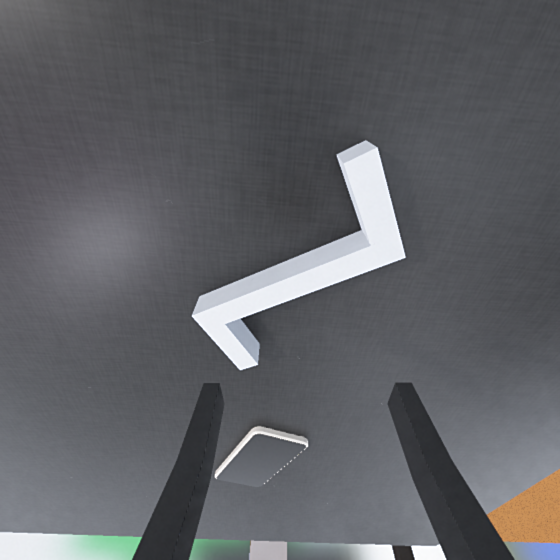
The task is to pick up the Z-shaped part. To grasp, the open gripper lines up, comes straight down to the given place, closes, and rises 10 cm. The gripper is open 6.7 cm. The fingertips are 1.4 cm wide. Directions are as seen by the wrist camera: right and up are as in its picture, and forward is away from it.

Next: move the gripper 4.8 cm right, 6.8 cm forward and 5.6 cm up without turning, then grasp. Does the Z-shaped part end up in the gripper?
No

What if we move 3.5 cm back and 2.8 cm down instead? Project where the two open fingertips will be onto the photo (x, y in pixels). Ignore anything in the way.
(194, 551) and (444, 552)

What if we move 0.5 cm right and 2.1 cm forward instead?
(242, 374) and (383, 374)
